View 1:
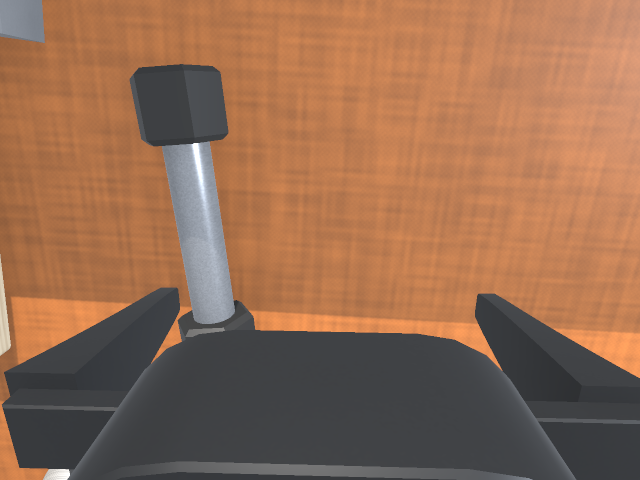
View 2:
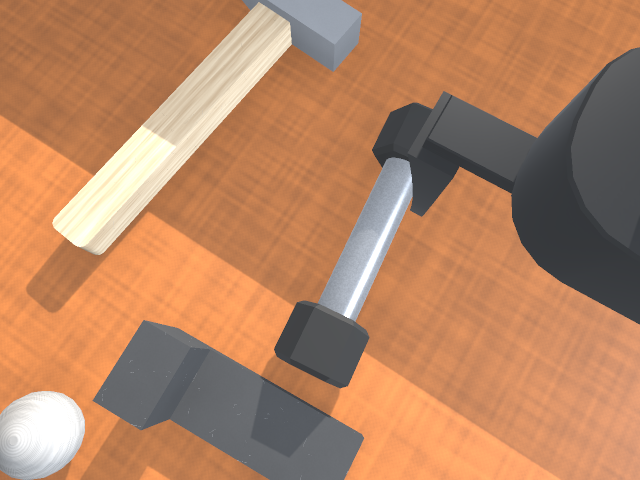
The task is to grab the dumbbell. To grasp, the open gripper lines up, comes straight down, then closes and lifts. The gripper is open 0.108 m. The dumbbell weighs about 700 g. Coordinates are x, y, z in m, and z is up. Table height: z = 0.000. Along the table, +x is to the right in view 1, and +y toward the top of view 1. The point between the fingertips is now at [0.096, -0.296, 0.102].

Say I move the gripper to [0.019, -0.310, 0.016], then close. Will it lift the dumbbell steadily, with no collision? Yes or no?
Yes

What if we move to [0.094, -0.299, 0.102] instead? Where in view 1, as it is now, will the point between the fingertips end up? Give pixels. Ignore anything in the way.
[321, 309]

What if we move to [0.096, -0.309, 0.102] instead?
[326, 333]

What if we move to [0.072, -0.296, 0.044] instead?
[280, 248]

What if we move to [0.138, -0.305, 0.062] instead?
[417, 280]
